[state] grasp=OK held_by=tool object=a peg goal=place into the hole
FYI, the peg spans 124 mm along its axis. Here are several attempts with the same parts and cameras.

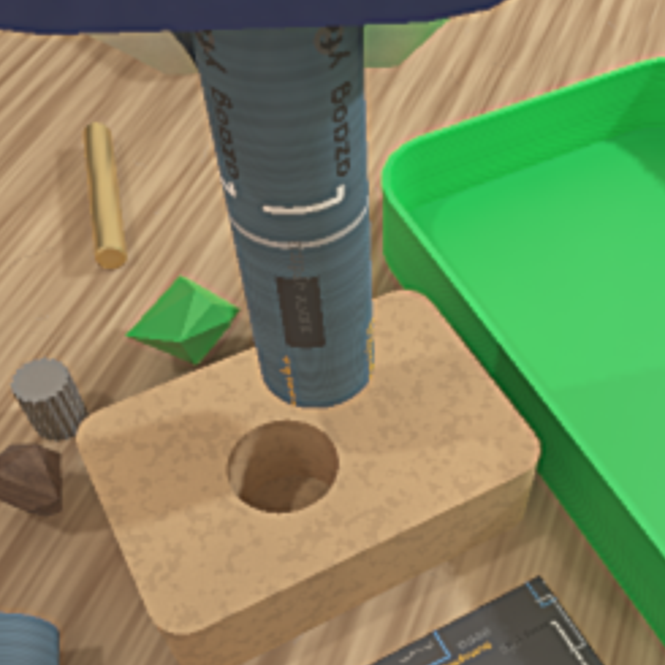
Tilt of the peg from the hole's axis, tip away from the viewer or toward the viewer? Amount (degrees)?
0°
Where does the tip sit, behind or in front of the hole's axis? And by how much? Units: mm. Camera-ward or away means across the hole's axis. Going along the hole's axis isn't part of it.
behind, 13.7 mm
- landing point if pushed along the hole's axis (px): (324, 419)

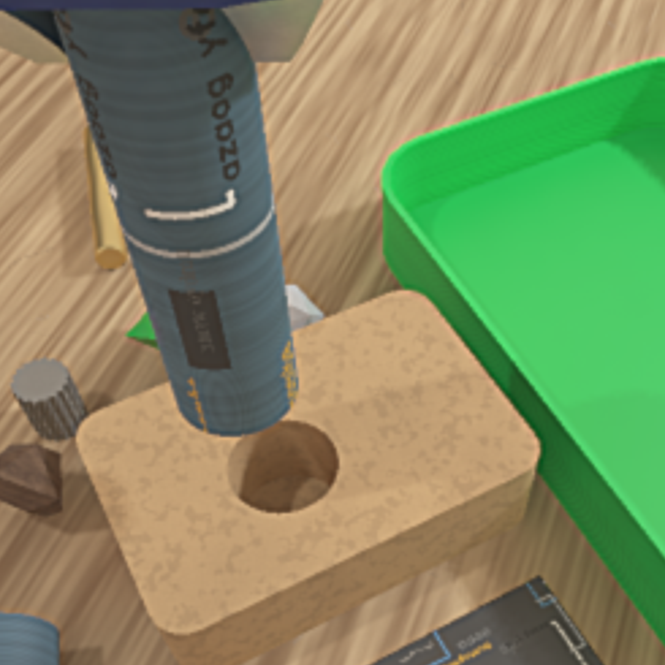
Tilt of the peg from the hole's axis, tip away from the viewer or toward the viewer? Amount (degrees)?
toward, 3°
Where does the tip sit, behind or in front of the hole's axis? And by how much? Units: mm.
behind, 2.1 mm
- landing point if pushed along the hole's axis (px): (256, 464)

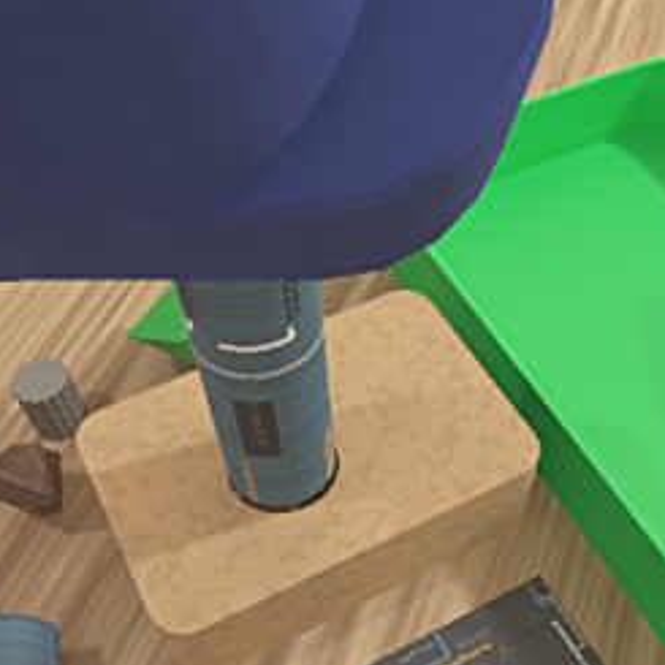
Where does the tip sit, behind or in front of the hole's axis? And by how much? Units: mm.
behind, 0.4 mm
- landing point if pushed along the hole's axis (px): (281, 464)

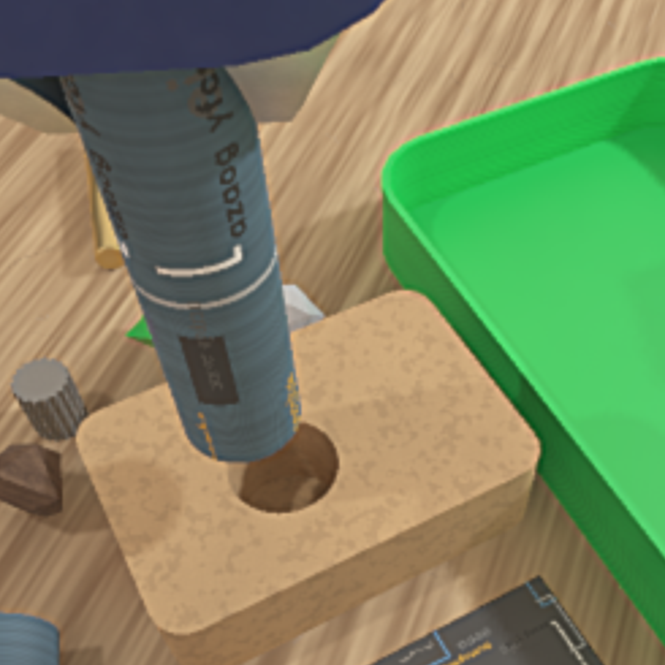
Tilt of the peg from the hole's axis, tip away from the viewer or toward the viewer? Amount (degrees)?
0°
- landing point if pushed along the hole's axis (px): (255, 466)

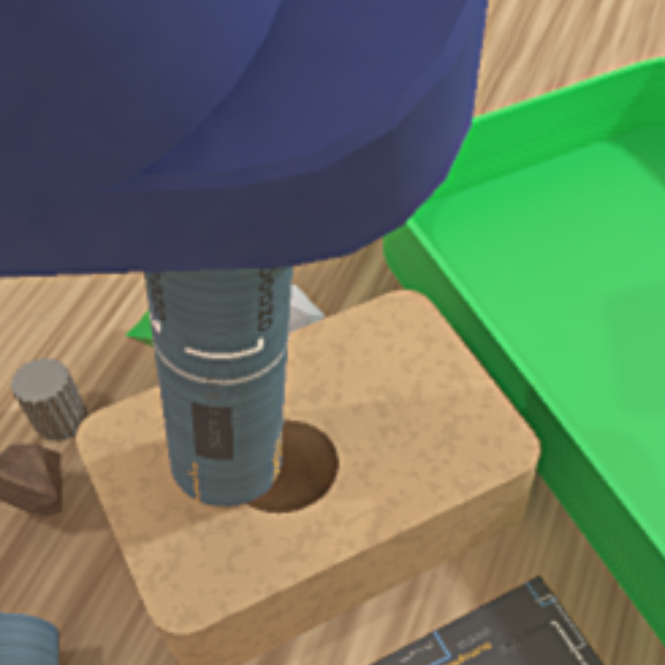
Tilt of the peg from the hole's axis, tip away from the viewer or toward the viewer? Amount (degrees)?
away, 3°
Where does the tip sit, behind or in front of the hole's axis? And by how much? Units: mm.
behind, 4.8 mm
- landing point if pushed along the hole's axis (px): (227, 464)

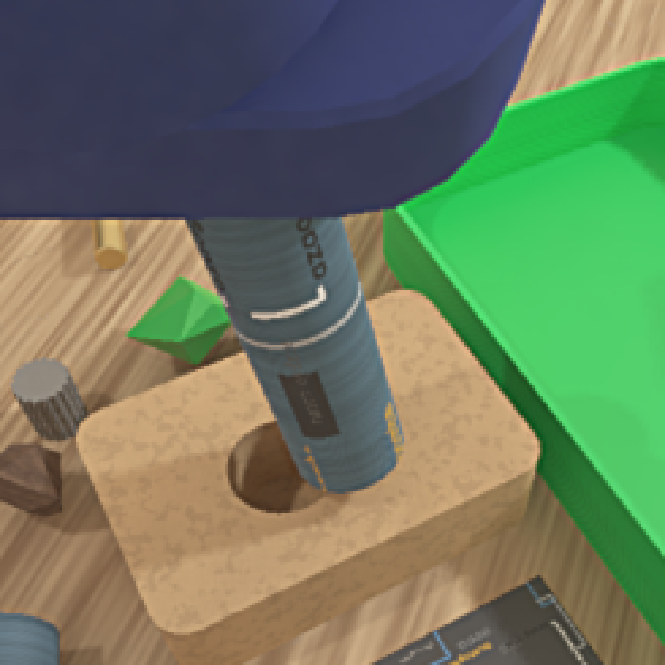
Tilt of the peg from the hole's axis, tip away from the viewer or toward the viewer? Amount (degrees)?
toward, 6°
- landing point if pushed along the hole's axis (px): (350, 462)

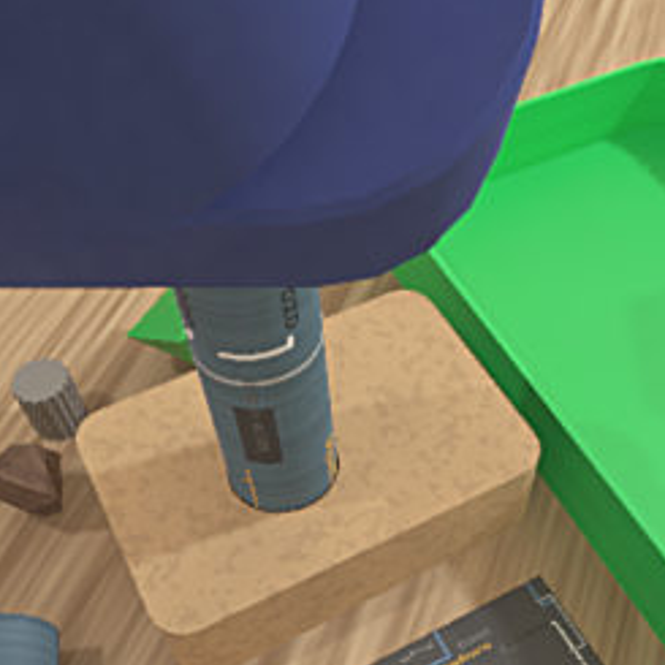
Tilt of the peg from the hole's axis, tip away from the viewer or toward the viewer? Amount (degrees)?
0°
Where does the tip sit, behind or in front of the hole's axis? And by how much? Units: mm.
0.0 mm
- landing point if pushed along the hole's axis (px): (283, 465)

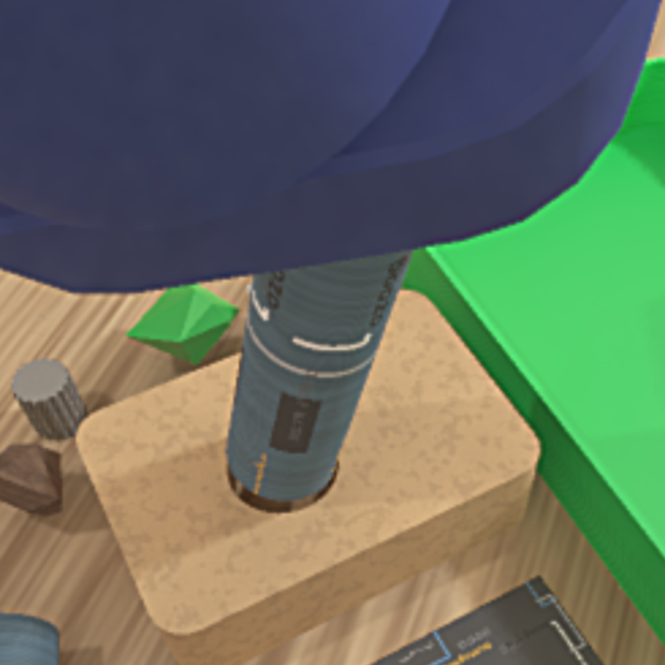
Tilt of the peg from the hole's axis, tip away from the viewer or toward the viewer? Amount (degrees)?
away, 4°
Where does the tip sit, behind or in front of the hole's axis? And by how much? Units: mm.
behind, 0.2 mm
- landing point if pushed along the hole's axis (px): (284, 464)
